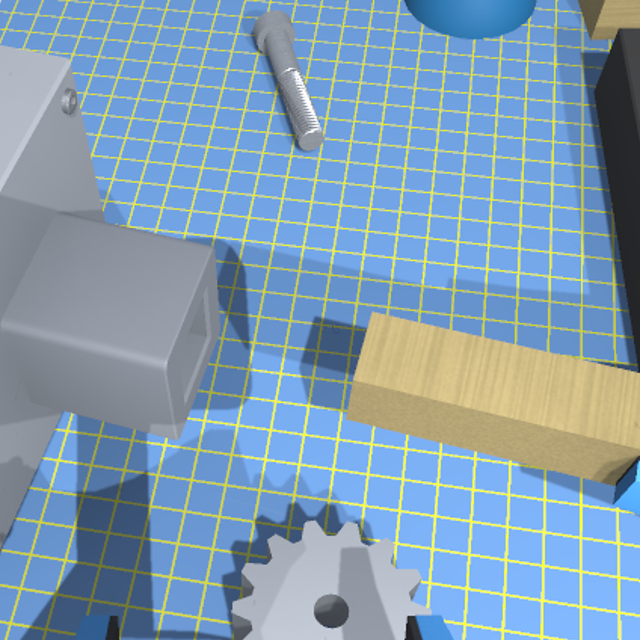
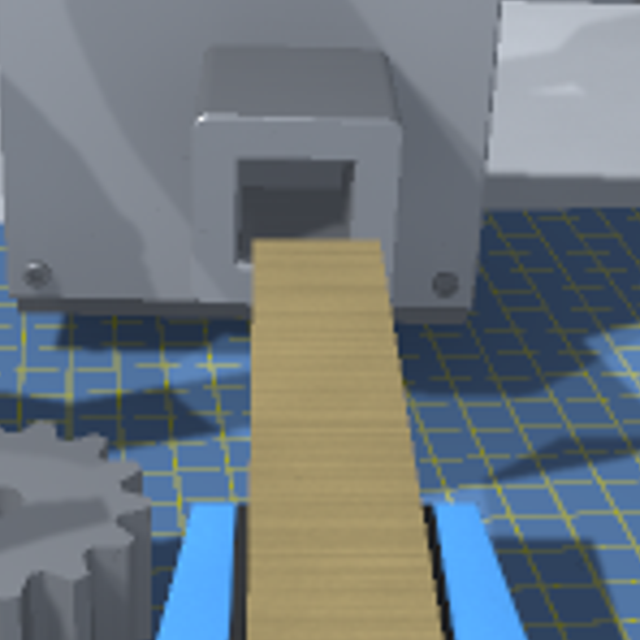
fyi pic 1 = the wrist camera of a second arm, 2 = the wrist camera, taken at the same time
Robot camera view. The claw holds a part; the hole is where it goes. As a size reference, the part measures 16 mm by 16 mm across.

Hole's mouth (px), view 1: (195, 346)
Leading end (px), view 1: (358, 366)
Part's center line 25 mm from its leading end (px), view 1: (483, 396)
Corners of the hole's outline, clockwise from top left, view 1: (206, 290), (210, 337), (185, 401), (179, 357)
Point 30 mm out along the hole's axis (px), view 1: (336, 381)
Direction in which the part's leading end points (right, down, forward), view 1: [-0.96, -0.25, 0.15]
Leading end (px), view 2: (316, 296)
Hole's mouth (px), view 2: (295, 215)
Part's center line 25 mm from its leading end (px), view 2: (322, 399)
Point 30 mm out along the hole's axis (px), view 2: (297, 308)
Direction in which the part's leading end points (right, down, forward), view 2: [-0.01, -0.43, 0.90]
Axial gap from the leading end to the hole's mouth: 33.8 mm
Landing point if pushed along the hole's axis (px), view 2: (311, 192)
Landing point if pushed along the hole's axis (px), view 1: (198, 328)
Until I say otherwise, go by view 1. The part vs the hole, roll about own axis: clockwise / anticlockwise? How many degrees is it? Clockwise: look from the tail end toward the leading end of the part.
2° anticlockwise
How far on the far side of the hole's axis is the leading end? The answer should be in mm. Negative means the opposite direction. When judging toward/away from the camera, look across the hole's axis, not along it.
-2.0
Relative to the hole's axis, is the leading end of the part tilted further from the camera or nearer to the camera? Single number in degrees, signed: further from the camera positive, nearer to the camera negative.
-1
